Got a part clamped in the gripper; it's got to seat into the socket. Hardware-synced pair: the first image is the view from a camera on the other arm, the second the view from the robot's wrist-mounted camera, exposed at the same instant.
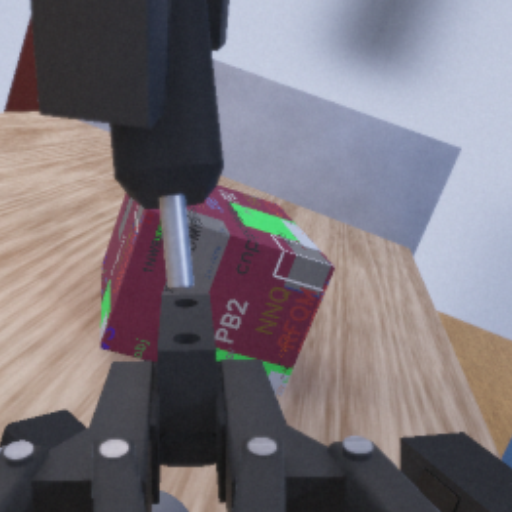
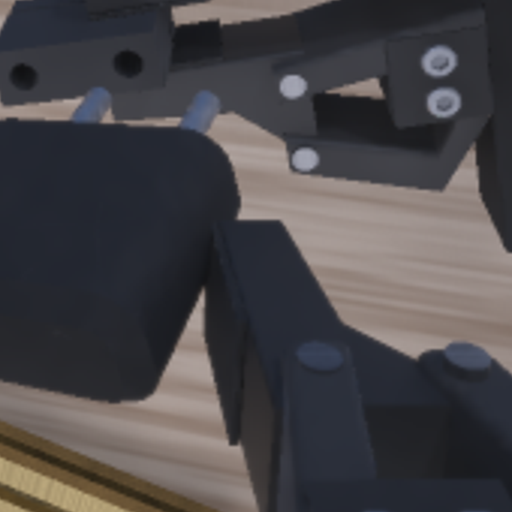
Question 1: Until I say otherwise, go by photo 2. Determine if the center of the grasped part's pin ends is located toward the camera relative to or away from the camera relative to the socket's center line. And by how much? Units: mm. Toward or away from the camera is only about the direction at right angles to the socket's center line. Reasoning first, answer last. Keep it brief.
Photo 2: leading end at (153, 98), socket at (75, 70)
Photo 1: leading end at (181, 287), socket at (186, 319)
Let g be the gap along the axis, d the offset away from photo 2's camera, and s the offset to the right in photo 2
s ≈ 13.9 mm
In photo 2 it looks 0.0 mm out along the axis: 0.49 g + 0.87 d - 0.07 s = 0.0
In photo 1 it looks 5.7 mm out along the axis: 0.93 g + 0.16 d - 0.34 s = 5.7
Solving: g = 12.2 mm, d = -5.8 mm
Answer: Toward, 5.8 mm

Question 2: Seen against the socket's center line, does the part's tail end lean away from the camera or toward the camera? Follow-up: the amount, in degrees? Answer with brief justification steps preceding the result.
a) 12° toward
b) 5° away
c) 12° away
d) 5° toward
Leading end at (153, 98)
50 mm back along its center line: (6, 326)
If it were straight, that would be at (113, 303)
The difference has a component of 66.9 px away from the camera
At about 6.44 px/mm, that's 66.9 / 6.44 = 10.4 mm
Its tail end leans asin(10.4 / 50) = 12° that way, so its leading end points toward the camera
Answer: c

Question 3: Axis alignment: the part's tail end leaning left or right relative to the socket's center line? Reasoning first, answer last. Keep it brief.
Leading end at (153, 98)
50 mm back along its center line: (6, 326)
If it were straight, that would be at (113, 303)
The difference has a component of 96.5 px left
At about 8.24 px/mm, that's 96.5 / 8.24 = 11.7 mm
Its tail end leans asin(11.7 / 50) = 14° that way, so its leading end points right
Answer: Left

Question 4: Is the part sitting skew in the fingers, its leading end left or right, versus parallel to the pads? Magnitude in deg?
Right, 27°

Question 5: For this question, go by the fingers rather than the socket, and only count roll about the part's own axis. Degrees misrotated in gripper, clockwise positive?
-18°

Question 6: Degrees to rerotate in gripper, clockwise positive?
+18°

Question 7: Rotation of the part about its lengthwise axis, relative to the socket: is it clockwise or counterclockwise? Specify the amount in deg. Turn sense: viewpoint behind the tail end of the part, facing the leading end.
Counterclockwise, 1°

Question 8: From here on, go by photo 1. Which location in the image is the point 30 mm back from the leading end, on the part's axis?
(164, 122)

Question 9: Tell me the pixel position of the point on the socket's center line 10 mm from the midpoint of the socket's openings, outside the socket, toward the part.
(185, 272)

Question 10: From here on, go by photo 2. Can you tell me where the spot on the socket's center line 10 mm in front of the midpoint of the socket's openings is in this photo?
(65, 98)

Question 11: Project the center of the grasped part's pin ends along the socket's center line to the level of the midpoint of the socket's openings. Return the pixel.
(160, 63)

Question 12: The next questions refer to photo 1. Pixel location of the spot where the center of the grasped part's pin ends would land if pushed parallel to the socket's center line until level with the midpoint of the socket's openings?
(182, 350)

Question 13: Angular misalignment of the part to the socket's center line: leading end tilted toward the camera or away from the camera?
Toward

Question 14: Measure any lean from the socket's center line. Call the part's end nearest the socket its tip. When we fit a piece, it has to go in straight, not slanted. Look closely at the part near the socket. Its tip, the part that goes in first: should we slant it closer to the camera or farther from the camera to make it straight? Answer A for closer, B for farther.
B

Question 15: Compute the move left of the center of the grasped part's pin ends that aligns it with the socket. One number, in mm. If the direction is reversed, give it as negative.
-0.8

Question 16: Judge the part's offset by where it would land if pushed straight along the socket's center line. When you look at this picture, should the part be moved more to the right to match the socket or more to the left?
right
